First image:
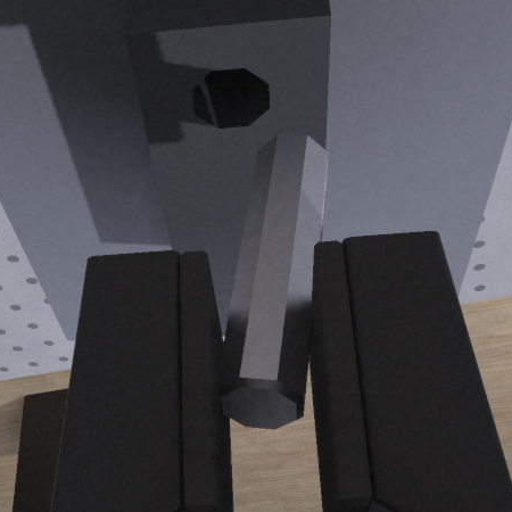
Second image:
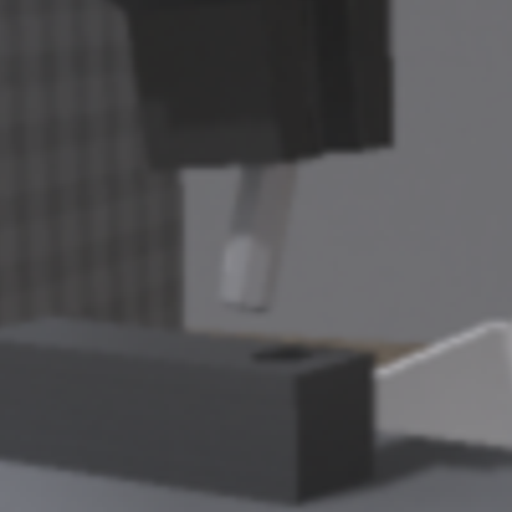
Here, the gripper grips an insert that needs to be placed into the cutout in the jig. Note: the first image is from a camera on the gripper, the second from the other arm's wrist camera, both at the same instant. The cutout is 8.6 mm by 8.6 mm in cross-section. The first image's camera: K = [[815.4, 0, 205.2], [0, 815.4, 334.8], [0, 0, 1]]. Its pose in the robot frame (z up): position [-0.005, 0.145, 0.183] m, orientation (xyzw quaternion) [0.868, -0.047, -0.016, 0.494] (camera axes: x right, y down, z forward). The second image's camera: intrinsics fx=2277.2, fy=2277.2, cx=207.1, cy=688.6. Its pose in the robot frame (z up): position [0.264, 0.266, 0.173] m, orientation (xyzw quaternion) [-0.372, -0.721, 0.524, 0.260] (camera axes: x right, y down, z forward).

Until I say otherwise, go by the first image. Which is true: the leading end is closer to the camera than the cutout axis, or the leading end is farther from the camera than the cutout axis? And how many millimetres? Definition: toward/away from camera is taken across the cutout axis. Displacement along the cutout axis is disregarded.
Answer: 1.9 mm farther
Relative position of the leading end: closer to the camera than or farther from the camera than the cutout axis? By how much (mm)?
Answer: 1.9 mm farther
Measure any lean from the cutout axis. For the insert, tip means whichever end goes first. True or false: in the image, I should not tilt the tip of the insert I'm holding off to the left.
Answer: False
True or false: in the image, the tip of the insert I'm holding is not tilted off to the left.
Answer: True
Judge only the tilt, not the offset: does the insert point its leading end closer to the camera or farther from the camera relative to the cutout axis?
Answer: Farther
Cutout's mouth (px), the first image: (231, 99)
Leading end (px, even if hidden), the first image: (293, 158)
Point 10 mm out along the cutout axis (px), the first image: (234, 167)
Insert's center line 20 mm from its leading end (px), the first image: (273, 300)
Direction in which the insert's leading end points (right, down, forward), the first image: [0.15, -0.79, 0.59]
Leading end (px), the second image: (244, 307)
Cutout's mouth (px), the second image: (280, 356)
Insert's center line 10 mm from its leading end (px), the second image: (257, 236)
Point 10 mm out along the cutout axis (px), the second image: (279, 287)
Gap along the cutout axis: 7.8 mm
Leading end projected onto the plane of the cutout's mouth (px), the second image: (244, 361)
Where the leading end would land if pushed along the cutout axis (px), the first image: (288, 106)
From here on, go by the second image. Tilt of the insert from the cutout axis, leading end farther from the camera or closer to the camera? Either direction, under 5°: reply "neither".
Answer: neither
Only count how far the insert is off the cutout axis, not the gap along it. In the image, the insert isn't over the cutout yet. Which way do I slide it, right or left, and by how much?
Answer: Right, 5.1 mm
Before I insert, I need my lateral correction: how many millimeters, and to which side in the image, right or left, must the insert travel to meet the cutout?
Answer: 5.1 mm, right
